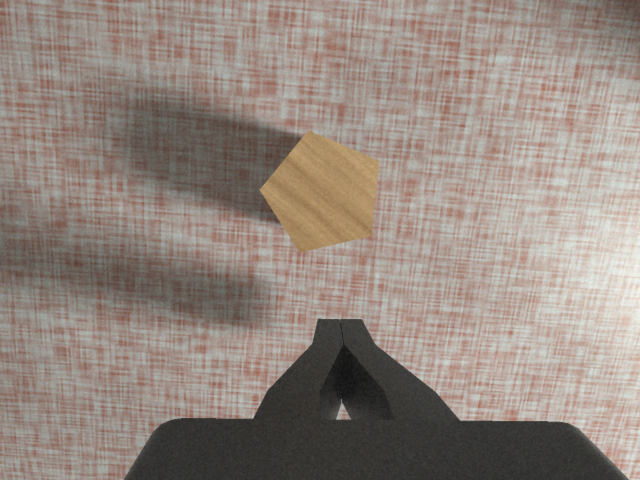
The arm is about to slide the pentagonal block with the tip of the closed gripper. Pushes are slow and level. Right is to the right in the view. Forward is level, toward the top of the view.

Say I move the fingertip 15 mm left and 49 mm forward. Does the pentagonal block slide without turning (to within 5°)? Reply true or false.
false

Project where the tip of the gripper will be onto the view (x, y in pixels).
(298, 223)

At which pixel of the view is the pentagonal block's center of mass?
(322, 191)

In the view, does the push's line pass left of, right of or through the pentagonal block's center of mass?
Left of it
